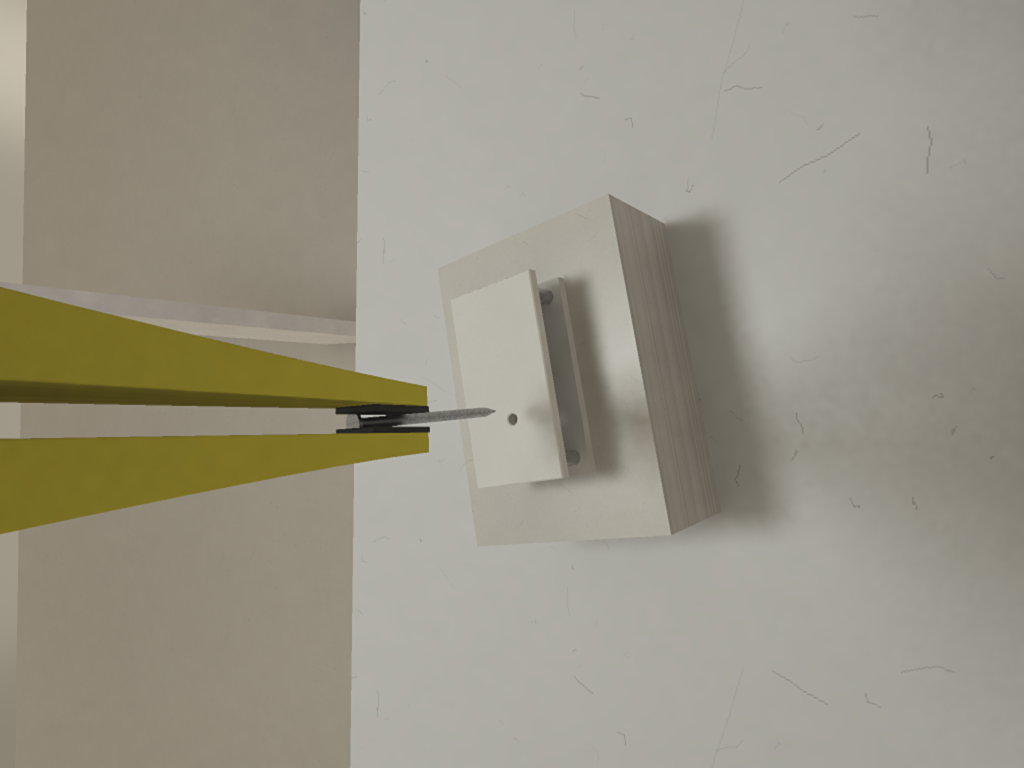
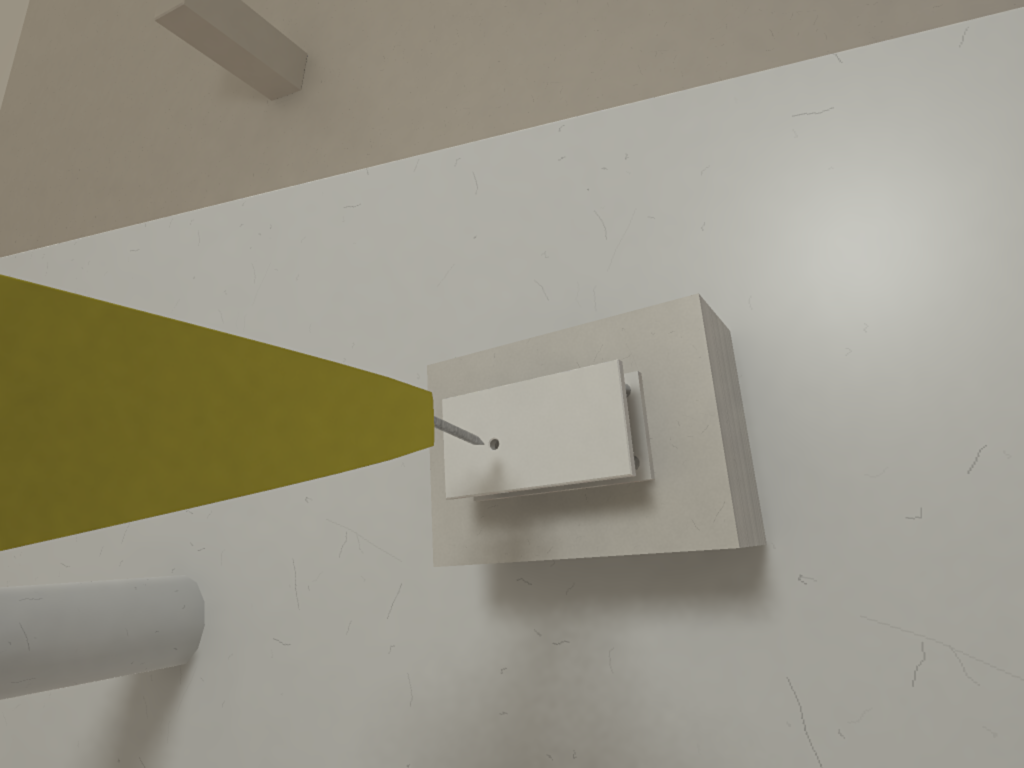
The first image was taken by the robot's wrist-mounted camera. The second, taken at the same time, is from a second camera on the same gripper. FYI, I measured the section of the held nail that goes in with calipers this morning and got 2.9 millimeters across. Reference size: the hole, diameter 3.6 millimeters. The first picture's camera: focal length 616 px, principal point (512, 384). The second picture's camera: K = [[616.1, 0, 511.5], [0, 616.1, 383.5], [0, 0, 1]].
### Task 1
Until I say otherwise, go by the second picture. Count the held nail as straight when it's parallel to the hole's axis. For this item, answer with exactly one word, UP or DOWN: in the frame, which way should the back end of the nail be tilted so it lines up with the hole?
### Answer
DOWN

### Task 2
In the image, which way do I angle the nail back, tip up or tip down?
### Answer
Tip up

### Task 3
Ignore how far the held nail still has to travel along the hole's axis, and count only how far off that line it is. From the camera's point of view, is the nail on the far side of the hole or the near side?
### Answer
The near side

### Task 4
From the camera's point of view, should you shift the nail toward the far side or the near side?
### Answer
The far side

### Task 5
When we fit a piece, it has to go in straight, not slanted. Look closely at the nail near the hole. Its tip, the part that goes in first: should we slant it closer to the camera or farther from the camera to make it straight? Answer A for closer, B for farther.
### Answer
B
